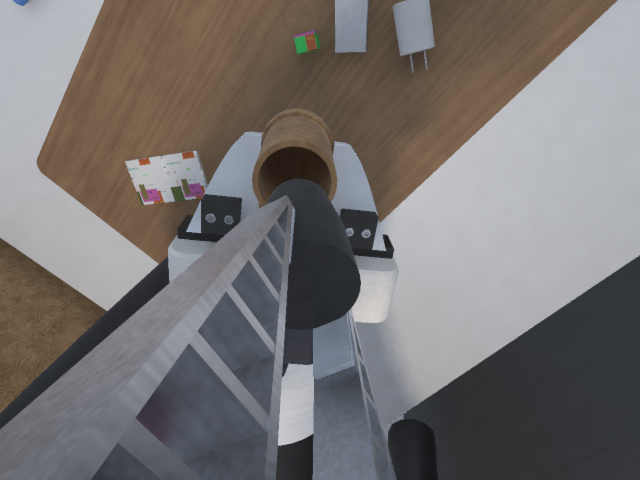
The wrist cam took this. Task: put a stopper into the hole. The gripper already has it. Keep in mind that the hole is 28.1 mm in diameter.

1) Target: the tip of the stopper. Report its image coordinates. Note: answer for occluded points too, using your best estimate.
(298, 206)
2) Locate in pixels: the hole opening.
(294, 182)
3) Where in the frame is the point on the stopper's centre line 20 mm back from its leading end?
(300, 238)
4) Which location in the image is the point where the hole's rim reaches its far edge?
(293, 216)
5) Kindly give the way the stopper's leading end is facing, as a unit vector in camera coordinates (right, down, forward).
[-0.07, -0.55, 0.83]
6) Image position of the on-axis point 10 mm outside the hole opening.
(294, 192)
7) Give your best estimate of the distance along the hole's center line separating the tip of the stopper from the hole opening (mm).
18.9
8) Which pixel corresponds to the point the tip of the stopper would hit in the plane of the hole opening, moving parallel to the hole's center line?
(299, 186)
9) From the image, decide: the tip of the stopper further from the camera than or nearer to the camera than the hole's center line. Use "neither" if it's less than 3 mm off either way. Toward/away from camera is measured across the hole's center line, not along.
neither
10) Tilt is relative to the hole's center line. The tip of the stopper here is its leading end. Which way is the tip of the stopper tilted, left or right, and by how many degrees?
Left, 3 degrees
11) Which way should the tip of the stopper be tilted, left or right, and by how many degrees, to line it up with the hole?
Right, 3 degrees
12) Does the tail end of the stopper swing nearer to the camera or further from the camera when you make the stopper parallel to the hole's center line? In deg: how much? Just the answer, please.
4° nearer
